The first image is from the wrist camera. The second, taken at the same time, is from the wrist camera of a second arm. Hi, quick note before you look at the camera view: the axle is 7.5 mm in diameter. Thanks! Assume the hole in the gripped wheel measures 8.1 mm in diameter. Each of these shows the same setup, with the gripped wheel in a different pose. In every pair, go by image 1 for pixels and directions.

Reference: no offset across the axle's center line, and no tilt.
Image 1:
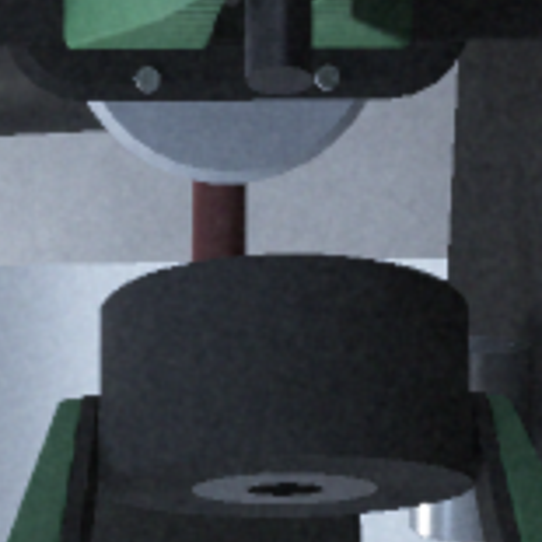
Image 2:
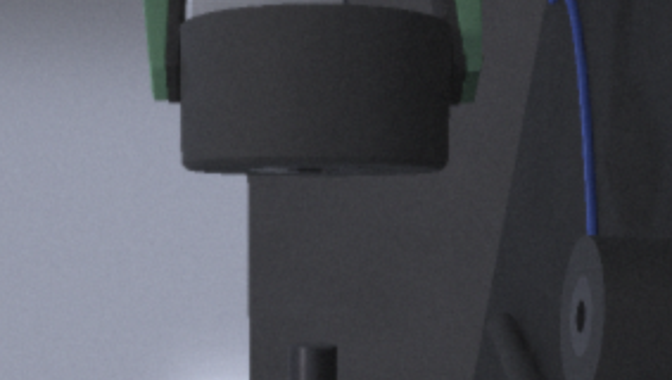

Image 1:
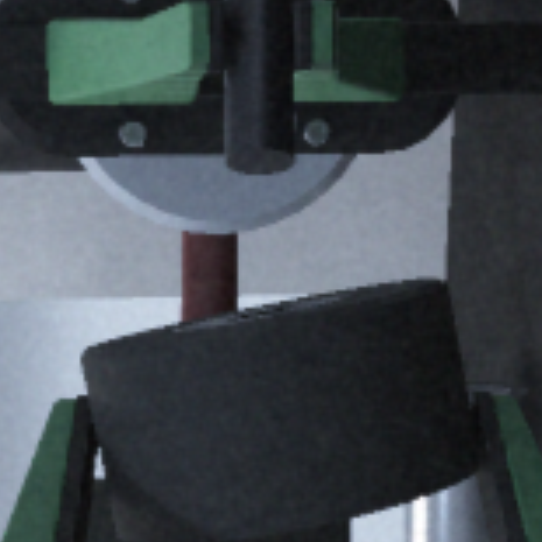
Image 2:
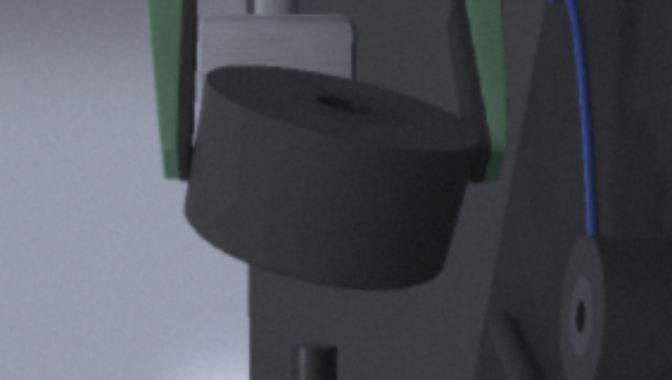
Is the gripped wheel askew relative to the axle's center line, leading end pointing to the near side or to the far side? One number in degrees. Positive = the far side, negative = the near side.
-19

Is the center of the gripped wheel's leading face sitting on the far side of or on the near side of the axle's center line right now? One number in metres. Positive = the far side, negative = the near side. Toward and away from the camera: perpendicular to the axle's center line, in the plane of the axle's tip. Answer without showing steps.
0.0015

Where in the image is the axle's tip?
[260, 162]

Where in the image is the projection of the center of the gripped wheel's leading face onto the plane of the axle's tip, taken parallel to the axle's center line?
[259, 167]

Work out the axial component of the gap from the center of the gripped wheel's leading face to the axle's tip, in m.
0.0163 m

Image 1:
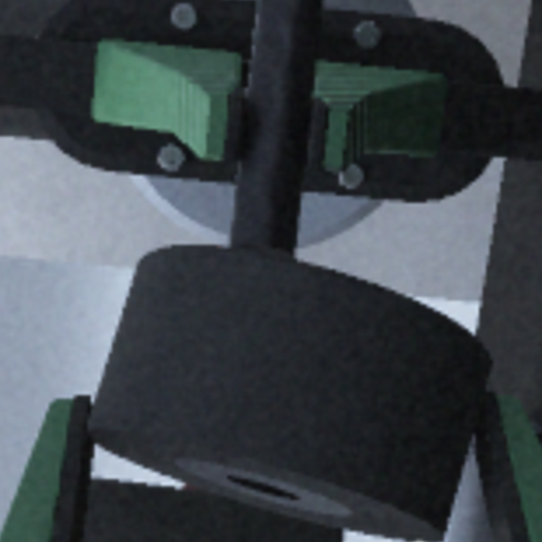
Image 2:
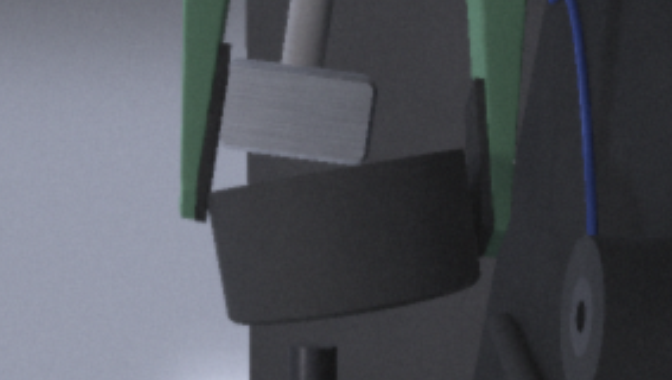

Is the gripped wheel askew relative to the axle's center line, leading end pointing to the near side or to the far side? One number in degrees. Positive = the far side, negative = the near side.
-2

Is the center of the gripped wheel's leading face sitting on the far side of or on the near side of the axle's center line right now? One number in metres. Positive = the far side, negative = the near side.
-0.0037

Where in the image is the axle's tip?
[261, 255]

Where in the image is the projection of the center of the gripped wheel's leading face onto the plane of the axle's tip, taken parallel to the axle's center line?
[321, 252]

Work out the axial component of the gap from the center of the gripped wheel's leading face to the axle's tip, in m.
0.0066 m
